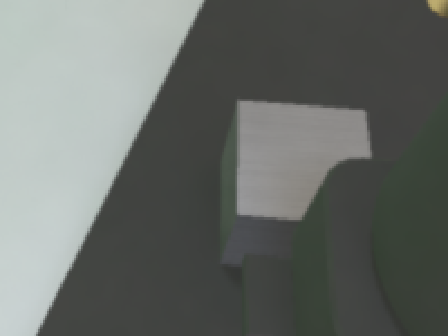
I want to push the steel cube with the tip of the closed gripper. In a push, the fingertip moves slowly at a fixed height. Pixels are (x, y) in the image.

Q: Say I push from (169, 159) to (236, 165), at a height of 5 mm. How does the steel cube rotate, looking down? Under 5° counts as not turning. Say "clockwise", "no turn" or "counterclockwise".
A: clockwise

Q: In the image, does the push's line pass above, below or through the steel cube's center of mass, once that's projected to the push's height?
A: Above it

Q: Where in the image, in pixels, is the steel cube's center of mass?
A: (290, 189)
